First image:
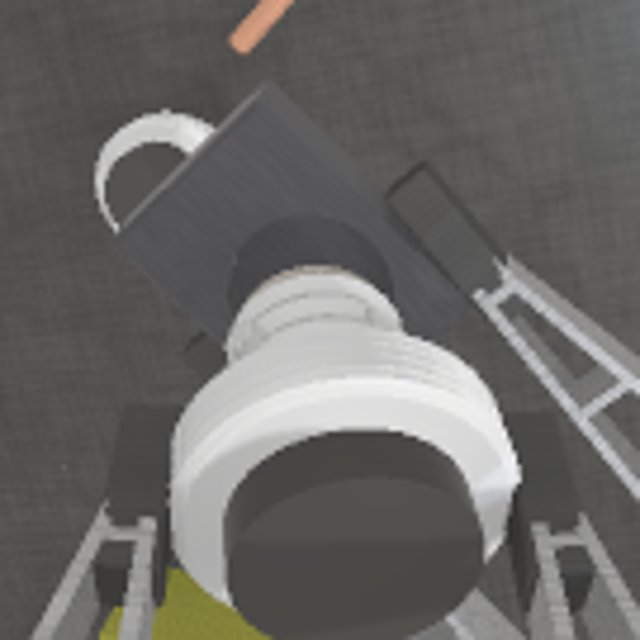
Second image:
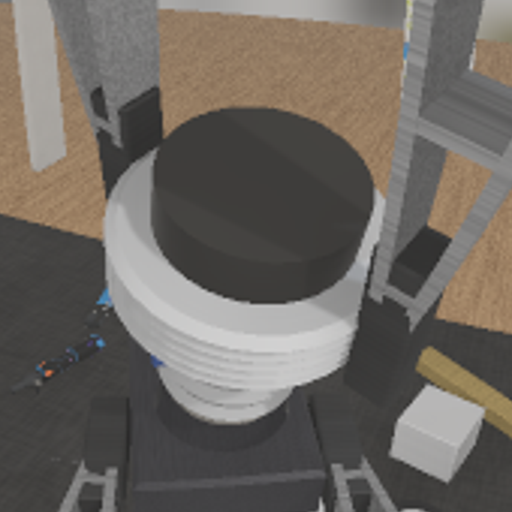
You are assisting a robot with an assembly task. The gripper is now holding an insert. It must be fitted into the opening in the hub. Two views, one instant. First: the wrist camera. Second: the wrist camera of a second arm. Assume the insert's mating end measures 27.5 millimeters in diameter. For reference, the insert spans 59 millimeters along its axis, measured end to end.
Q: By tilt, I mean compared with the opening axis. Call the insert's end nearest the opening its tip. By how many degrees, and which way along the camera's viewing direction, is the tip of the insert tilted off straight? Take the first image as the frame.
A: 5.9° toward the camera
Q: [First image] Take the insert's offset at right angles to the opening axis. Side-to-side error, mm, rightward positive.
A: 1.8 mm
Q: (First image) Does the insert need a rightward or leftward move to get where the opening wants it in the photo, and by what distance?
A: Leftward, 1.8 mm
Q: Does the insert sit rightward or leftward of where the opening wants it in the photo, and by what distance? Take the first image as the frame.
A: Rightward, 1.8 mm
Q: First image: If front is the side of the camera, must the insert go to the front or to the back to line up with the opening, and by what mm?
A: To the front, 1.2 mm.
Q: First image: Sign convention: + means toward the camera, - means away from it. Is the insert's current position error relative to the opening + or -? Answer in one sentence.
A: The error is -.
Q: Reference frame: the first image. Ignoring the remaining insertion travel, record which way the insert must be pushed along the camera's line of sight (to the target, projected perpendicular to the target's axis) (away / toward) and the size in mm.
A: Toward, 1.2 mm
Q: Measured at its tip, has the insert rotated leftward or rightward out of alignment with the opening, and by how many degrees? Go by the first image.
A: Leftward, 13.0°
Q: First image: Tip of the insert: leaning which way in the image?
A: Left
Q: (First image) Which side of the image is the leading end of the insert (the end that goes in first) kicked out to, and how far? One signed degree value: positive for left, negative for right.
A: 13.0°
